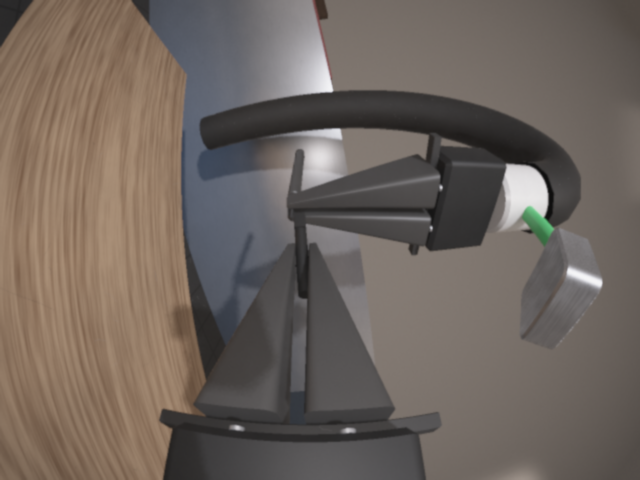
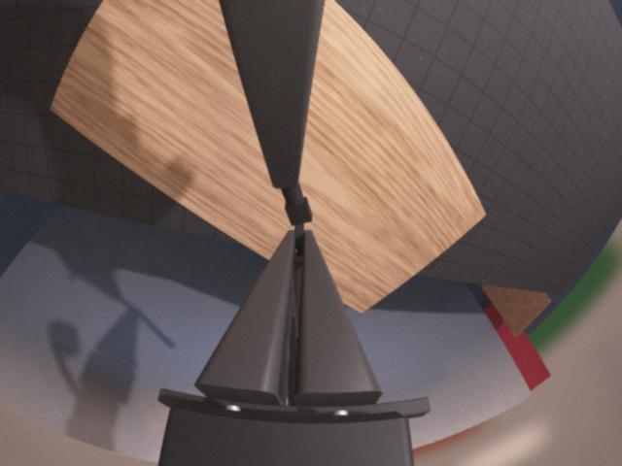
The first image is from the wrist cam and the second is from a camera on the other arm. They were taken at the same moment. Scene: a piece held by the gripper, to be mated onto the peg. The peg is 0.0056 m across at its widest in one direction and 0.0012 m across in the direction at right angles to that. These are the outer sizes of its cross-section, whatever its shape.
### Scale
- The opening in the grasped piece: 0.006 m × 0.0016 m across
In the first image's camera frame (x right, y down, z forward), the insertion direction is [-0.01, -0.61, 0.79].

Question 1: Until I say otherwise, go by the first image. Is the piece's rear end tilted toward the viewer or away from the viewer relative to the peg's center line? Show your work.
If it were straight, the piece would be seen about 33° from end-on
It's seen about 47° from end-on
Its rear end leans 47 - 33 = 14° away from the viewer, so its leading end points toward the viewer
Answer: away

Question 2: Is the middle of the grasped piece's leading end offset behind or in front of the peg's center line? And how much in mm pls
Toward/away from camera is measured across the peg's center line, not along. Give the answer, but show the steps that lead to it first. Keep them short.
The first image: leading end at x=299, y=218, peg at x=291, y=217
The second image: leading end at x=302, y=220, peg at x=299, y=221
Let g be the gap along the axis, d the offset away from the first image's camera, and s the offset to the right in the first image
s ≈ 5.3 mm
In the first image it looks -0.2 mm out along the axis: 0.55 g + 0.84 d - 0.02 s = -0.2
In the second image it looks 0.7 mm out along the axis: 0.86 g + 0.12 d - 0.5 s = 0.7
Solving: g = 4.3 mm, d = -2.9 mm
Answer: in front, 2.9 mm

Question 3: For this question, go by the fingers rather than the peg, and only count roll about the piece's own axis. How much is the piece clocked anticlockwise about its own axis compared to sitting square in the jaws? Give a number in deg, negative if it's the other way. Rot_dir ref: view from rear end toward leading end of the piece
-1

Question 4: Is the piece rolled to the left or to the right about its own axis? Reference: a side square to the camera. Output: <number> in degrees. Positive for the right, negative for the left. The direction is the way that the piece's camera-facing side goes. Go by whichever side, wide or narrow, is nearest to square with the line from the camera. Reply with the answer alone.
-1

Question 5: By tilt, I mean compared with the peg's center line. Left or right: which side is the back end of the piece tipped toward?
Right

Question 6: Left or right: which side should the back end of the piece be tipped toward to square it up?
Left
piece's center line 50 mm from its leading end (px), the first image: x=304, y=289
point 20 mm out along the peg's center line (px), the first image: x=288, y=236
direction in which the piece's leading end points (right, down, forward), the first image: [-0.10, -0.78, 0.61]
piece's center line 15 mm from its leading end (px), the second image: x=293, y=196
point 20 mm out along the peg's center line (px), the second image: x=297, y=188
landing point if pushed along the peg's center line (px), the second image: x=302, y=227
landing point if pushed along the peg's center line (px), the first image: x=299, y=214
